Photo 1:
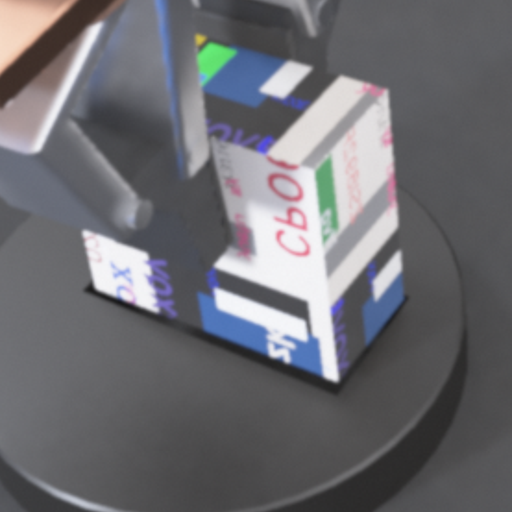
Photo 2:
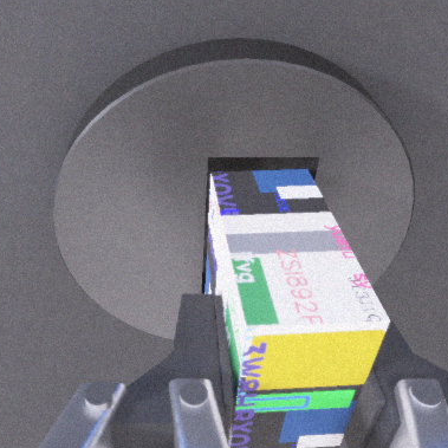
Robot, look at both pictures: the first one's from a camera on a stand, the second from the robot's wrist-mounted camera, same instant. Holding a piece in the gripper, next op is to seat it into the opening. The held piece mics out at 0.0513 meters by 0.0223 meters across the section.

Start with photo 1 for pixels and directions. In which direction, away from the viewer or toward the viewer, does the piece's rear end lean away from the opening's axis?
Away
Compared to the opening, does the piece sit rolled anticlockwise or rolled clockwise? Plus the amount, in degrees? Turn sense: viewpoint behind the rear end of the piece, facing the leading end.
0°
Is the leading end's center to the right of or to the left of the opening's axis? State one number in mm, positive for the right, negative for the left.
+0.7
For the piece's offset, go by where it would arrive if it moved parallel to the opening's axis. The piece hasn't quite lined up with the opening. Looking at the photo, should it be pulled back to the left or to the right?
It should be pulled back to the left.
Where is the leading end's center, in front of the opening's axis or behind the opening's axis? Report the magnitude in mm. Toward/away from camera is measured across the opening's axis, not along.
1.5 mm in front
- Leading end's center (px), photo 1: (247, 293)
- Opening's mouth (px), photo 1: (243, 294)
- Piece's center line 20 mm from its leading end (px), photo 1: (234, 208)
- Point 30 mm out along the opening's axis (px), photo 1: (221, 172)
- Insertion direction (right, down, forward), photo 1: [0.11, 0.72, 0.68]
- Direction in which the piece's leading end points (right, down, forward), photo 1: [0.10, 0.76, 0.64]
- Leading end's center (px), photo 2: (249, 255)
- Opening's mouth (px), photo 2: (251, 247)
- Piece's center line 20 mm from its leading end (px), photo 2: (264, 312)
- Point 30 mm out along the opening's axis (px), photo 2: (268, 340)
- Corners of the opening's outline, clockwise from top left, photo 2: (207, 157), (319, 157), (285, 315), (200, 315)
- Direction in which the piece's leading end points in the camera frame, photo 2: [-0.06, -0.61, 0.79]
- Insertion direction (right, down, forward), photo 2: [0.00, -0.63, 0.77]
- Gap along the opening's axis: 1.5 mm
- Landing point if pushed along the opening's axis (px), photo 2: (248, 251)
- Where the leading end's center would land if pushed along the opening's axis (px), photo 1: (248, 299)
